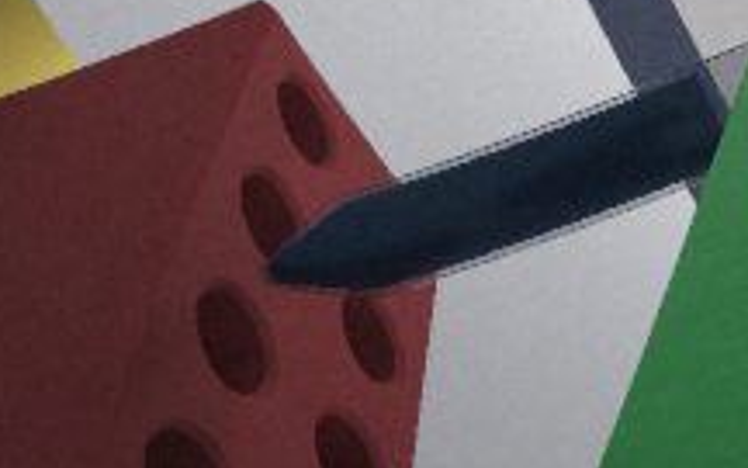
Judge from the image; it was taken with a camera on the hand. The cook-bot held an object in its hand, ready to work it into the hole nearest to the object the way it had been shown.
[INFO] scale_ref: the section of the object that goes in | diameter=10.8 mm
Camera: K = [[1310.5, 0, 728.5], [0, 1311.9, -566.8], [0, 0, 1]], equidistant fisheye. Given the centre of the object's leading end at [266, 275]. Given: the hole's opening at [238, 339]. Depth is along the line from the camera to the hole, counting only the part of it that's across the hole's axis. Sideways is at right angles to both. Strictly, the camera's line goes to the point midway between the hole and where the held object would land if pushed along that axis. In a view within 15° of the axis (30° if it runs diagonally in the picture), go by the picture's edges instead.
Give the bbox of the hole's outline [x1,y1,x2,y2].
[201, 286, 273, 393]

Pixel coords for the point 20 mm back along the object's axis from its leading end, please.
[449, 217]

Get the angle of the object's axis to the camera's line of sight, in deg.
68

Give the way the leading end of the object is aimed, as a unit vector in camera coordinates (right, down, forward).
[-0.91, 0.37, -0.17]

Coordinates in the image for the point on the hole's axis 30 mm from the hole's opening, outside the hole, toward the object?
[503, 257]

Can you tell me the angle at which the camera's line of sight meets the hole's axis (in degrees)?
57

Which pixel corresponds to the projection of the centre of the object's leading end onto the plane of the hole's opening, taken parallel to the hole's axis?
[226, 287]

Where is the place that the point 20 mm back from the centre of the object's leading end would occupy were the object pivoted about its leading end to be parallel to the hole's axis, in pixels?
[439, 219]

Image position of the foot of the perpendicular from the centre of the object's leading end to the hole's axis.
[279, 328]

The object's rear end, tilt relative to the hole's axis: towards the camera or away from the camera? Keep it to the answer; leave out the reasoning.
Away

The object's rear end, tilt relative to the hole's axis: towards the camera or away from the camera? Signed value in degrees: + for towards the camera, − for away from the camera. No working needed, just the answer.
-8
